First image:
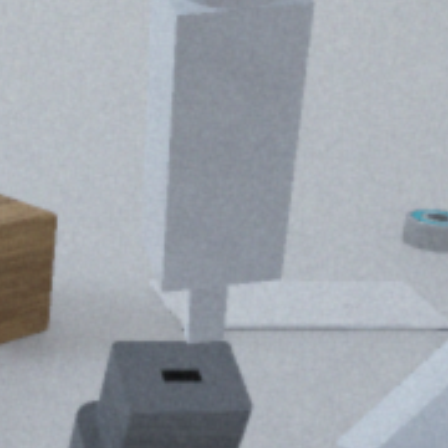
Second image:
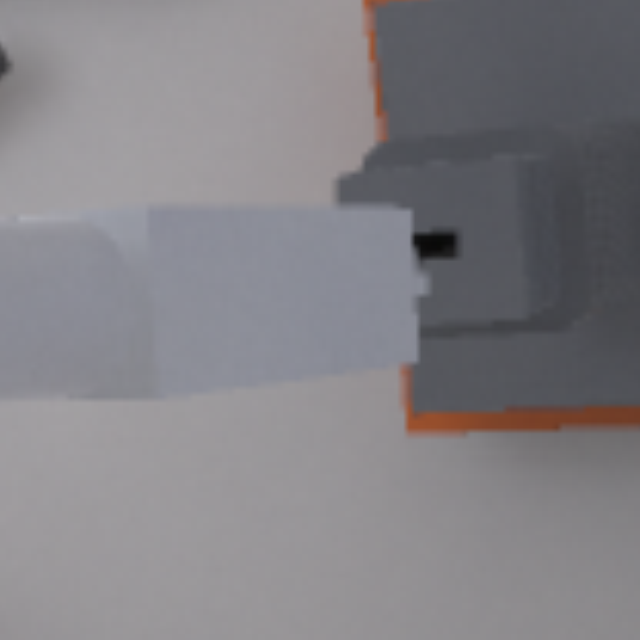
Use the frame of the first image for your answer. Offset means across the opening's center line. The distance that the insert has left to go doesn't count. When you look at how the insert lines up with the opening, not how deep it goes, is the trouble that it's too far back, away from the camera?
No
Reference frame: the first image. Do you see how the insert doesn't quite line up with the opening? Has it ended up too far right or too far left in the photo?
It's ended up too far right.
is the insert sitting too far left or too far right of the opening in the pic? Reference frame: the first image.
too far right
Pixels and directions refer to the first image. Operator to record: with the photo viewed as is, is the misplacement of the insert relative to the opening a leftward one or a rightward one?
Rightward
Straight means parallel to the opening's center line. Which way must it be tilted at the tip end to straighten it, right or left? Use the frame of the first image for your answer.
left
